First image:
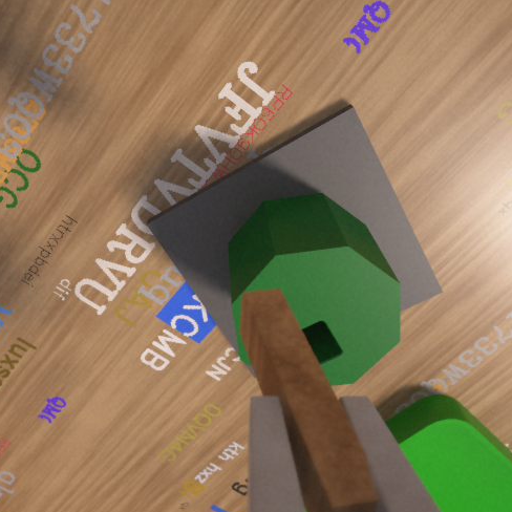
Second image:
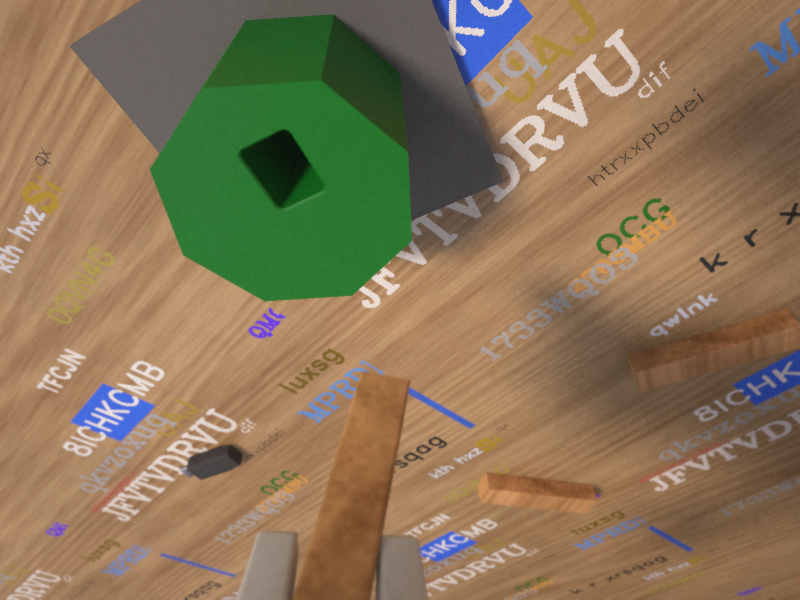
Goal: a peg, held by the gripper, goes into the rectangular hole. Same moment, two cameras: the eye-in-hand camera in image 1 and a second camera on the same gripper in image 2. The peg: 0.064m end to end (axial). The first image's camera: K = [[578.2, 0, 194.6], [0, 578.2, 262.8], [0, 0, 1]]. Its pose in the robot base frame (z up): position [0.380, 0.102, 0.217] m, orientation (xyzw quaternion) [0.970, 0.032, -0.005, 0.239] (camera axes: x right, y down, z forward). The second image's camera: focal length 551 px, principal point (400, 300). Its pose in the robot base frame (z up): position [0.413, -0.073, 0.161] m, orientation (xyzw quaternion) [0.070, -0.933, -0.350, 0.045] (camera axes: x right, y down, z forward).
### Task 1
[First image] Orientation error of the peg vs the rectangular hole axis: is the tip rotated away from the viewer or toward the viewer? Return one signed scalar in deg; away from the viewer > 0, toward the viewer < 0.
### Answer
-7.0
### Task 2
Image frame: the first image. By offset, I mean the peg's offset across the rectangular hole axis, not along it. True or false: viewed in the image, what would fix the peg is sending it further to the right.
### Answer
True
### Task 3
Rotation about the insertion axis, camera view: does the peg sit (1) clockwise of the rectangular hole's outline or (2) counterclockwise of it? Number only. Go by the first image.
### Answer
1
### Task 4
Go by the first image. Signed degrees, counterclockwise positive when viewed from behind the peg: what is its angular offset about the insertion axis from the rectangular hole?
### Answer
-31.6
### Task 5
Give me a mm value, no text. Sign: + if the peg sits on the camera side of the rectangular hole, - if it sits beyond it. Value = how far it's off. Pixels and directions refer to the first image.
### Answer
39.0
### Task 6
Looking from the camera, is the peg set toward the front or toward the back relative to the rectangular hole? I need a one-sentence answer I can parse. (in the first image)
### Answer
It is set toward the front.
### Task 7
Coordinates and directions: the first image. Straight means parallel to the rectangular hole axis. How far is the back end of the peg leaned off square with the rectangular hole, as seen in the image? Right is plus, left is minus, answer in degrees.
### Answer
9.6°
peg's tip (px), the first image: (259, 312)
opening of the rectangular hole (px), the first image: (317, 344)
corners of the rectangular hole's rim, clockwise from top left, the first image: (290, 335), (323, 320), (343, 353), (311, 367)
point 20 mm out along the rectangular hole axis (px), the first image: (327, 382)
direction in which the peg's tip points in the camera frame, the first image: [-0.17, -0.52, 0.84]
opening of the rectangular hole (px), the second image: (283, 172)
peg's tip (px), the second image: (382, 398)
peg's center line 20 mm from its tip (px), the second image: (364, 476)
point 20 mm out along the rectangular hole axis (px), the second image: (270, 223)
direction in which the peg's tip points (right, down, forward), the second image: [0.15, -0.58, 0.80]
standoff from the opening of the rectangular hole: 33.4 mm
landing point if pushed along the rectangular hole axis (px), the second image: (381, 297)
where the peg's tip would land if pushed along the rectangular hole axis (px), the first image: (252, 255)
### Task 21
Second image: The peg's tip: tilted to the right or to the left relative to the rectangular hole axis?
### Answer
right
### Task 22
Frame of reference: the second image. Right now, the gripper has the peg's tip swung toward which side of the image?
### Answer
Right
